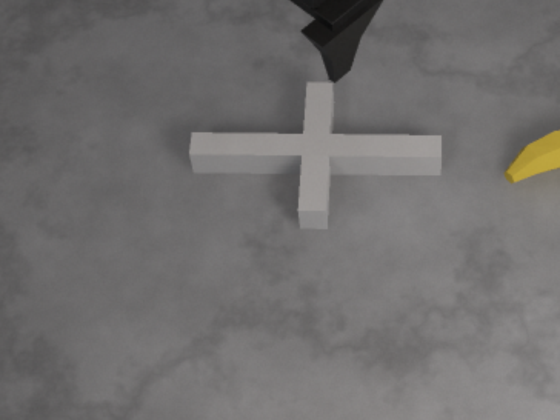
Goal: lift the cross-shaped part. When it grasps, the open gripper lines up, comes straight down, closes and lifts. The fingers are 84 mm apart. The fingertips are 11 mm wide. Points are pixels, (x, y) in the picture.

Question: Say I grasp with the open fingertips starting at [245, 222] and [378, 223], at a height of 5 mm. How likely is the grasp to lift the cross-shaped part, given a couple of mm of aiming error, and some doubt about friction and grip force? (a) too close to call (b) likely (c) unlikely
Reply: b
